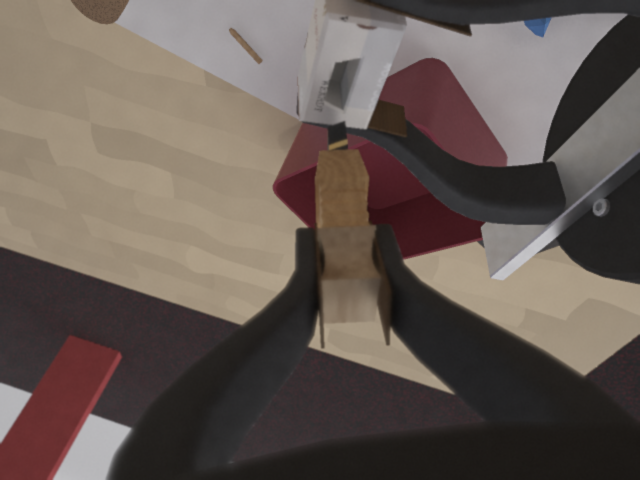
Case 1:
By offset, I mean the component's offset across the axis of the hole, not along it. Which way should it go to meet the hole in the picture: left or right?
Right
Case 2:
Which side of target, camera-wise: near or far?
Far.
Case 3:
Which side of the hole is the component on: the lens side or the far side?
the far side
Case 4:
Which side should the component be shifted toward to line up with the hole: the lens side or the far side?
the lens side
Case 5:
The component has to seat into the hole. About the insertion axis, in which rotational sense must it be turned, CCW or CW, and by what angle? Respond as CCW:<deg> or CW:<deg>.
CW:13
